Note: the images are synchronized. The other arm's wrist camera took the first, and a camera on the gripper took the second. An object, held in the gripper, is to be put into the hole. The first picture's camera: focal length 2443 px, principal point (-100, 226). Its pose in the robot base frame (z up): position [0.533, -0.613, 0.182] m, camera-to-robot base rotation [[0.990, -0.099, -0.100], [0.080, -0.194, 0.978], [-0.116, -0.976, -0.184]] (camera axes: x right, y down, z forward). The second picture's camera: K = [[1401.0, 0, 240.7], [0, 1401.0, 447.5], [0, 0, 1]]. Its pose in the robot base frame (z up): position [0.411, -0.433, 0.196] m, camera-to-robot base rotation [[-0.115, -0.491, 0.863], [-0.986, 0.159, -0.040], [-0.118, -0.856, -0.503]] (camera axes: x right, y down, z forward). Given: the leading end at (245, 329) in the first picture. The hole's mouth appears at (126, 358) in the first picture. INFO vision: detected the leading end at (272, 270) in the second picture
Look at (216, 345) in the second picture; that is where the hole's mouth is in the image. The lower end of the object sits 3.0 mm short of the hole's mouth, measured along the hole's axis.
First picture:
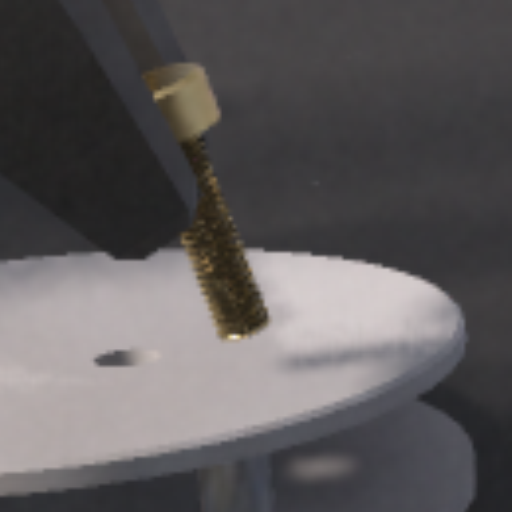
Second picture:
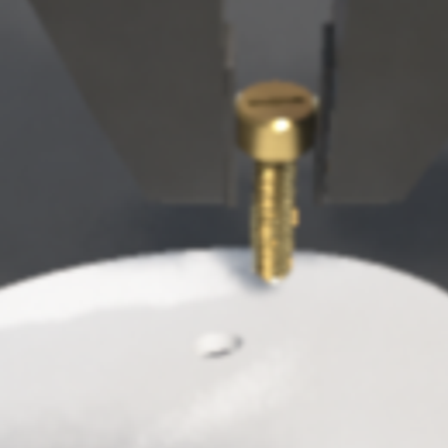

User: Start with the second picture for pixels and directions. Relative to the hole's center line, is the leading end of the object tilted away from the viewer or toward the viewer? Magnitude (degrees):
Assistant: away, 15°
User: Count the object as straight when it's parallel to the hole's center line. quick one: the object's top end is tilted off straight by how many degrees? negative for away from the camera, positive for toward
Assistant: +15°
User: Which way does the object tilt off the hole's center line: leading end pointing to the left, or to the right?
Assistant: left
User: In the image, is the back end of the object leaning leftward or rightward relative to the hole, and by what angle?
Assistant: Rightward, 6°
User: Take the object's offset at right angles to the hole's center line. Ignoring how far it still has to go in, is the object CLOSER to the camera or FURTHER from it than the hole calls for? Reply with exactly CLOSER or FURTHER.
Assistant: FURTHER
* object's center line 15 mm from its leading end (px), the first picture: (169, 136)
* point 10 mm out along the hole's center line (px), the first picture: (113, 225)
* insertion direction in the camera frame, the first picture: [0.12, 0.98, 0.18]
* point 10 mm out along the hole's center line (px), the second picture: (202, 247)
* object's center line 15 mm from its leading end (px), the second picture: (275, 140)
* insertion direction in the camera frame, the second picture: [0.12, 0.86, 0.50]
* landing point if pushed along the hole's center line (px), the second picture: (276, 297)
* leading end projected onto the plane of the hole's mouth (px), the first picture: (249, 370)
